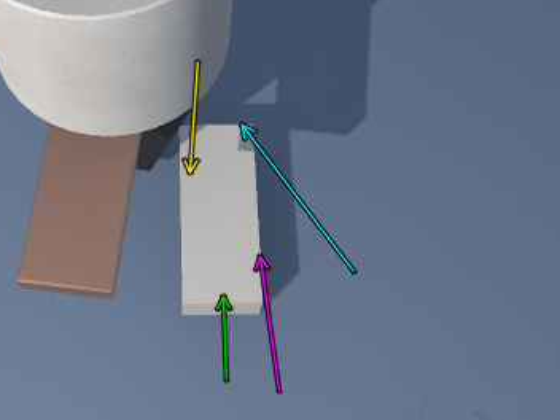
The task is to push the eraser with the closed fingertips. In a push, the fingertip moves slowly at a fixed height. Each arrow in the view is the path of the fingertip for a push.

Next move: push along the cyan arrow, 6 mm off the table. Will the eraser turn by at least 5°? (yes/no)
yes
